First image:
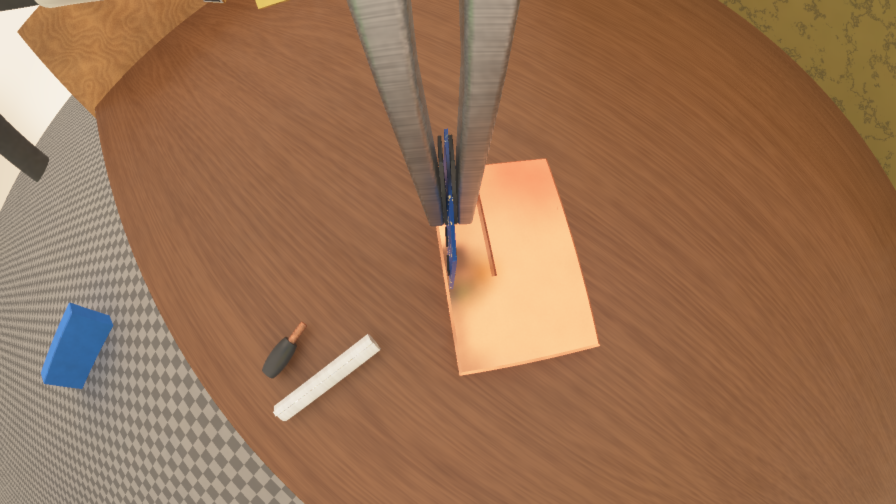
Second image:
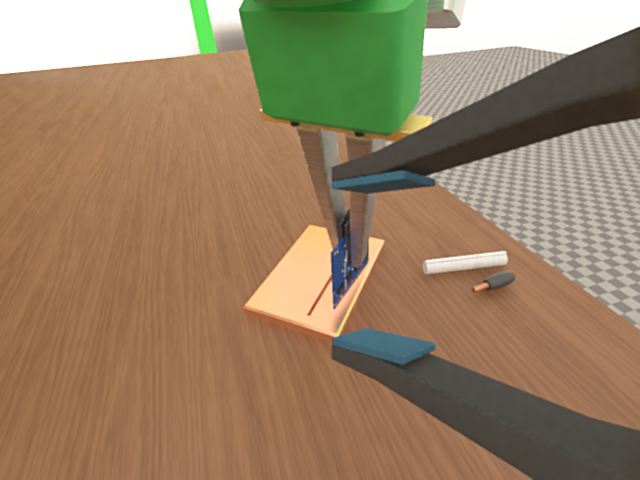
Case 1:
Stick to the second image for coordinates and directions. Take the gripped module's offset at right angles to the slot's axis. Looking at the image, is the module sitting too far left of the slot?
No

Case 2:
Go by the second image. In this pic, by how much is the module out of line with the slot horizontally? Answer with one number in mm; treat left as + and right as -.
-20 mm

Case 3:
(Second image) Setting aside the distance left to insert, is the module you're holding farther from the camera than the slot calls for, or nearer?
Nearer

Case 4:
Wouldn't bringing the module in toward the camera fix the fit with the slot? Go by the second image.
No

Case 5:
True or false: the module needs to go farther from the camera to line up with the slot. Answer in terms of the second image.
True

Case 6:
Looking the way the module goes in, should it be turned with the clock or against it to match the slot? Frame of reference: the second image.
Against it

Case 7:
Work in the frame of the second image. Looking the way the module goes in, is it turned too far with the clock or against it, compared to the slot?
With it

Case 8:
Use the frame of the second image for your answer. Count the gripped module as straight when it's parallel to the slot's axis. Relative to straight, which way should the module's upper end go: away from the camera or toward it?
Its upper end should go toward the camera.

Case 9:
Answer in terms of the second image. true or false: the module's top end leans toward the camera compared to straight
false
